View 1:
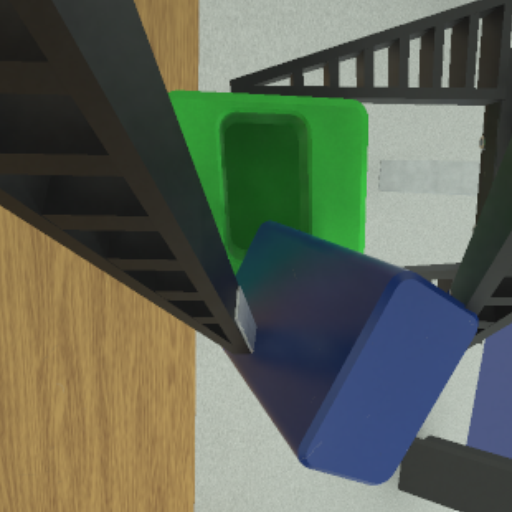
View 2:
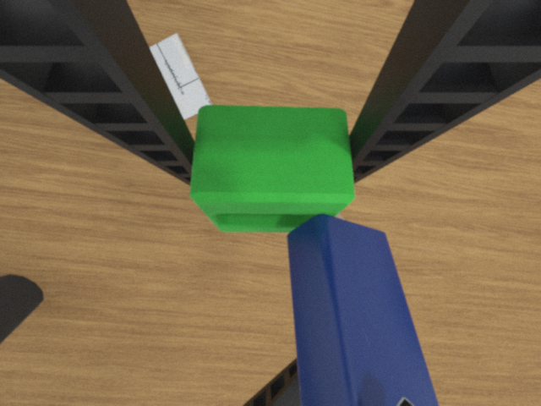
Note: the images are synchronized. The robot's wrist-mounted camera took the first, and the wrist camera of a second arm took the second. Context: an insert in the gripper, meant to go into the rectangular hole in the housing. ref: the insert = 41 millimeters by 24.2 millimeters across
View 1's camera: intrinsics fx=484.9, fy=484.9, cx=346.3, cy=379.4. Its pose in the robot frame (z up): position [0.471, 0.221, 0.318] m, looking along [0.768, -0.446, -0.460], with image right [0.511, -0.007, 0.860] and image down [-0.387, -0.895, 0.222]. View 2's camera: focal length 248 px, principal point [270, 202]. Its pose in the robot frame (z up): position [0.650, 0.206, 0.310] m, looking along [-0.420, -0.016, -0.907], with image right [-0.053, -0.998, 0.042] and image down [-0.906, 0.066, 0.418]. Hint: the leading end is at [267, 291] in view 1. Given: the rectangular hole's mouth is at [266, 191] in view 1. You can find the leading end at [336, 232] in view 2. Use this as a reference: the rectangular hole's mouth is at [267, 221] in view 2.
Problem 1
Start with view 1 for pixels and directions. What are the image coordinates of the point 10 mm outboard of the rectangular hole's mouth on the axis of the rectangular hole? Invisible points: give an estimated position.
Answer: [267, 191]

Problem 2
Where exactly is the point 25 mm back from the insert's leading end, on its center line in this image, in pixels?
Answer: [293, 312]

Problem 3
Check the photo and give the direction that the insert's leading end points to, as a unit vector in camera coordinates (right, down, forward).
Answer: [-0.43, -0.38, 0.82]

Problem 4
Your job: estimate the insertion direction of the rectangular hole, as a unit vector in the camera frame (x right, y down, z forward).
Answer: [-0.18, -0.37, 0.91]

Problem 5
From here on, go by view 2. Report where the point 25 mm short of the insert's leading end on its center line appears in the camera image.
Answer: [347, 291]

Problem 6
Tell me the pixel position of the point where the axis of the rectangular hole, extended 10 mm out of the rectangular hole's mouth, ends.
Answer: [267, 244]

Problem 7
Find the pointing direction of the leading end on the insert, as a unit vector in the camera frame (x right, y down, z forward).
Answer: [-0.04, -0.85, 0.52]

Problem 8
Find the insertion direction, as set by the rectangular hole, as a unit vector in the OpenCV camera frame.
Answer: [0.00, -0.96, 0.28]

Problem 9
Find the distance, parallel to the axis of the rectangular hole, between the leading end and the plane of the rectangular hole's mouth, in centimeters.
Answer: 0.45 cm

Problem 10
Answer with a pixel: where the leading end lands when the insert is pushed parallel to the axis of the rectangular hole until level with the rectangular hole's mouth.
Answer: [335, 222]

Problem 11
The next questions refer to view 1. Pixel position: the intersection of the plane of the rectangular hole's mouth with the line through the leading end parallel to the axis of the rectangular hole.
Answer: [267, 289]

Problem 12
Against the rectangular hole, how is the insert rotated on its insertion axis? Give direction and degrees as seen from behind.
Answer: Clockwise 30°

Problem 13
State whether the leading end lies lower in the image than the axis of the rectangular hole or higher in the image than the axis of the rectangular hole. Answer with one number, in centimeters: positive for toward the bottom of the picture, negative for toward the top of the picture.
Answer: 3.04

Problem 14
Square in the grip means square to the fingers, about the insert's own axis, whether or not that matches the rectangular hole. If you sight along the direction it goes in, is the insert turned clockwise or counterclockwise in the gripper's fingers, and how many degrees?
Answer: Clockwise, 31 degrees

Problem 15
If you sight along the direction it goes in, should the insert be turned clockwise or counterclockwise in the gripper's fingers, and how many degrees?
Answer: Counterclockwise, 31 degrees

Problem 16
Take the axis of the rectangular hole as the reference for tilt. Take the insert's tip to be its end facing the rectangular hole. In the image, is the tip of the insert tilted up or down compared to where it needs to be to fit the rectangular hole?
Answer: up

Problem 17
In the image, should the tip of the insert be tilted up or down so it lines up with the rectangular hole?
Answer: down

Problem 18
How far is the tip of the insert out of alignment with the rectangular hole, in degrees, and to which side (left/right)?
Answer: 15 degrees, left

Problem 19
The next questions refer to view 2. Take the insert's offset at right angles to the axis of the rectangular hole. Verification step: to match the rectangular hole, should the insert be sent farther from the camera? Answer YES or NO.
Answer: NO

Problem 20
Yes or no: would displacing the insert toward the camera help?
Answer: Yes

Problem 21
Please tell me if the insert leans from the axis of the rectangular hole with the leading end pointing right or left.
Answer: Left

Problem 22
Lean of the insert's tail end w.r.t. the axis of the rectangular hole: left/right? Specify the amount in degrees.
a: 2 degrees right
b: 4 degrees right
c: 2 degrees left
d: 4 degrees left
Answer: b
